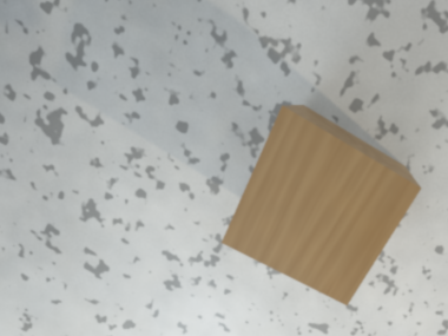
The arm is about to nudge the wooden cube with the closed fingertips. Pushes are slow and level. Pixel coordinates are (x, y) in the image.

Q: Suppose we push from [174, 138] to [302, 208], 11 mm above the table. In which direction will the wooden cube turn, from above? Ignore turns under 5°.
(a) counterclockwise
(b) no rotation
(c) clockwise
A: a

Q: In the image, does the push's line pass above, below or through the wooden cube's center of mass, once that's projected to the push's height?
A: Below it
